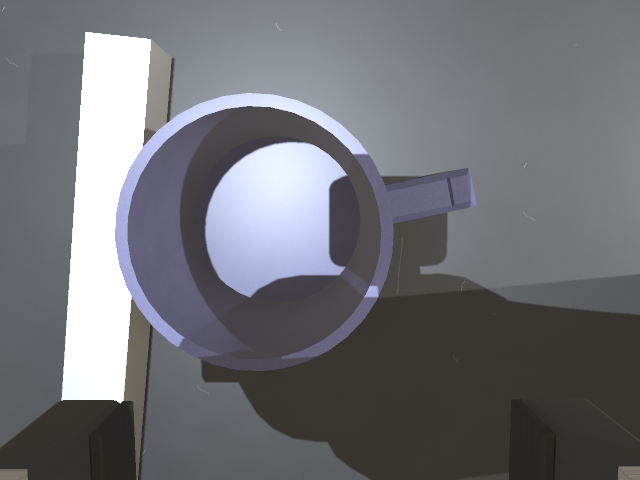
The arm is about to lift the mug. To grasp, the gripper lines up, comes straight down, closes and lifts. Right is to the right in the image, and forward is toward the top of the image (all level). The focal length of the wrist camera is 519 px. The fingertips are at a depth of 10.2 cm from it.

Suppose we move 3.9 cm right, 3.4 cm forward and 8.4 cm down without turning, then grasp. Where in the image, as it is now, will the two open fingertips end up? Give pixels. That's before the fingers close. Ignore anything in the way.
(329, 240) and (538, 239)

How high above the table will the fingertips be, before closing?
4.6 cm

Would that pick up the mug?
Yes.
